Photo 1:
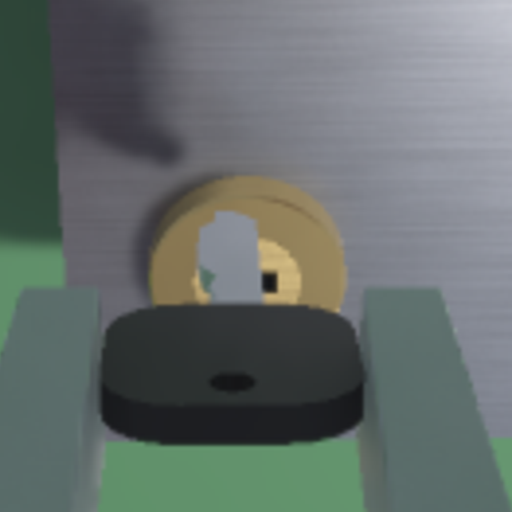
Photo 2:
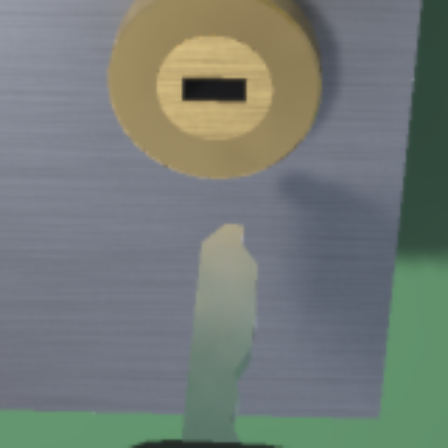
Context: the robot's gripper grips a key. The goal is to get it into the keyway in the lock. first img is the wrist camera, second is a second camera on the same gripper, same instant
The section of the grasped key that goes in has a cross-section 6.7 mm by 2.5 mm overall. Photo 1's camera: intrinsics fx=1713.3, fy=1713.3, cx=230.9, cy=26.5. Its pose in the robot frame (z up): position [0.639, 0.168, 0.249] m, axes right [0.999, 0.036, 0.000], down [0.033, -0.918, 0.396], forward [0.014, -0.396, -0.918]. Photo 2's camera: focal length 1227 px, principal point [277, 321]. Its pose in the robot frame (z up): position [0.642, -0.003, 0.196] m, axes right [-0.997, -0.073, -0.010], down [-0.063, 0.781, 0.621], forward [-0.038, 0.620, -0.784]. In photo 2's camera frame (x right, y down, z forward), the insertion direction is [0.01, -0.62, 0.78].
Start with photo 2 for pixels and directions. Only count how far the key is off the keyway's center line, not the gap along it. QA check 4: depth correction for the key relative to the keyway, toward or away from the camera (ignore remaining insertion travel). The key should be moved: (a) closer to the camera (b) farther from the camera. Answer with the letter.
a

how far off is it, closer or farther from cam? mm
farther, 12.8 mm

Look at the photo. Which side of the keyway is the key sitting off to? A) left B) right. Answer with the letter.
B

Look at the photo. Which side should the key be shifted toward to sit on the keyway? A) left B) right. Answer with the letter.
A

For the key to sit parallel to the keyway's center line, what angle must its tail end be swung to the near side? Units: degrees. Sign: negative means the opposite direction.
+11

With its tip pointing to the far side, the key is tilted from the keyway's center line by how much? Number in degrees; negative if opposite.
-11

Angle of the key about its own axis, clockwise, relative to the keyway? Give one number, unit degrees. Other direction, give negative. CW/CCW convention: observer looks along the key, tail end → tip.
+1
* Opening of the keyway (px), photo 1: [247, 283]
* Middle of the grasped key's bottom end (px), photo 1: [225, 222]
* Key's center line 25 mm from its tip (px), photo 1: [228, 304]
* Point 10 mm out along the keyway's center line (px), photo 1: [248, 330]
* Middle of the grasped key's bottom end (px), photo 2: [234, 232]
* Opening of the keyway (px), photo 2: [214, 89]
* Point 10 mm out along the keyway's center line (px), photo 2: [209, 135]
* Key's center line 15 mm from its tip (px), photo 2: [225, 337]
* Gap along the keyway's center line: 8.4 mm
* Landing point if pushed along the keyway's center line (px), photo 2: [236, 191]
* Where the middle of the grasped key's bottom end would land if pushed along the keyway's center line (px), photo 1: [225, 185]

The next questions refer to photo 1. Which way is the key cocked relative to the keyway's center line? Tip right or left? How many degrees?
1 deg left

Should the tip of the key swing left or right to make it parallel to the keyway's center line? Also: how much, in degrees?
1 deg right
